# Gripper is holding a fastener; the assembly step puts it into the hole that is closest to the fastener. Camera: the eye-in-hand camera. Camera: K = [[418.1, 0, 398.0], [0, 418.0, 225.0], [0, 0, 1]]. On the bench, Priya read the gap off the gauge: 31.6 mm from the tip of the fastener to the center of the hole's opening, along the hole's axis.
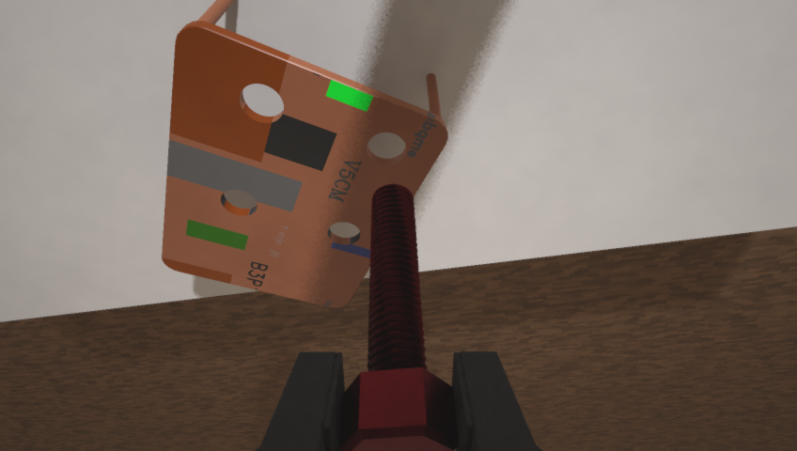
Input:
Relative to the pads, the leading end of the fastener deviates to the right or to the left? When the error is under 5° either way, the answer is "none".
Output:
none
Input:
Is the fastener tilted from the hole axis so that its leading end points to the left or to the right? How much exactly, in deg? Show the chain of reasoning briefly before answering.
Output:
Leading end at (392, 198)
50 mm back along its center line: (395, 312)
If it were straight, that would be at (391, 312)
The difference has a component of 3.9 px to the right
At about 3.43 px/mm, that's 3.9 / 3.43 = 1.1 mm
Its back end leans asin(1.1 / 50) = 1° that way, so its leading end points to the left
So: Left, 1°
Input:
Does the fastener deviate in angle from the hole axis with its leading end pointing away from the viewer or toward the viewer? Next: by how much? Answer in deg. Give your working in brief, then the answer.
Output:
If it were straight, the fastener would be seen about 41° from end-on
It's seen about 41° from end-on
Its back end leans 41 - 41 = 0°
So: 0°
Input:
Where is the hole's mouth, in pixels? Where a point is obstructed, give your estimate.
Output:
(386, 149)
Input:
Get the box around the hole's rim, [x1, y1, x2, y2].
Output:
[366, 132, 406, 165]
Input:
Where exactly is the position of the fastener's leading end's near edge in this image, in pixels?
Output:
(393, 184)
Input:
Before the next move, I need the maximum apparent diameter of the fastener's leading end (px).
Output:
38 px
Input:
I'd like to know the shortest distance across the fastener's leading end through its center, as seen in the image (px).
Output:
29 px
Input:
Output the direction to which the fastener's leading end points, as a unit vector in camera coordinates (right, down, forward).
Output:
[-0.03, -0.71, 0.71]
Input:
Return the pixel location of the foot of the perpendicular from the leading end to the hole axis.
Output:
(385, 198)
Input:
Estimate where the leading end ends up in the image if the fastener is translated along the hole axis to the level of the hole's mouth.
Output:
(393, 150)
